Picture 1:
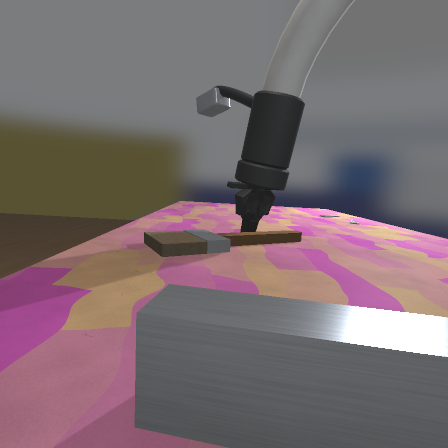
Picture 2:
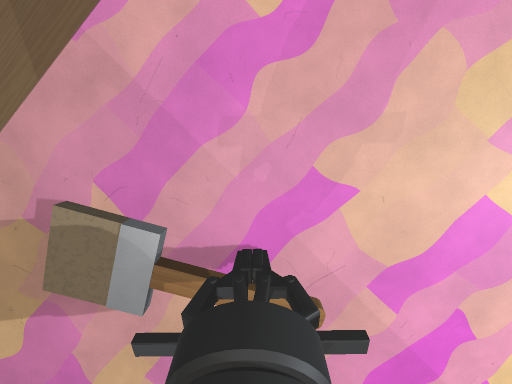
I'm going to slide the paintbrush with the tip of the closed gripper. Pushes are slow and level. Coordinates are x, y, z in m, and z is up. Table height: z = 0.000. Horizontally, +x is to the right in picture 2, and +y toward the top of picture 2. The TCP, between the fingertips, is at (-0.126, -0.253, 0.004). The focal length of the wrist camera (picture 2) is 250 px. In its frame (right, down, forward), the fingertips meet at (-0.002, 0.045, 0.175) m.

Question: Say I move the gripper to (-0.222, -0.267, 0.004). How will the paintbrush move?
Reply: It slides along with almost no turn.

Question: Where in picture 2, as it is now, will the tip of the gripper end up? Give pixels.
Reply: (118, 273)

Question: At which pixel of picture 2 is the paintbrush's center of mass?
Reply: (154, 271)

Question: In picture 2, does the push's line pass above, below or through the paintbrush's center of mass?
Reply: Through it

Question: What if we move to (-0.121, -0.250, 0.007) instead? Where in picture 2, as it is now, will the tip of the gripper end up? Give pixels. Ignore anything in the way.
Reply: (259, 254)

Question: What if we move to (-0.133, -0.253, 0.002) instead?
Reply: (241, 254)
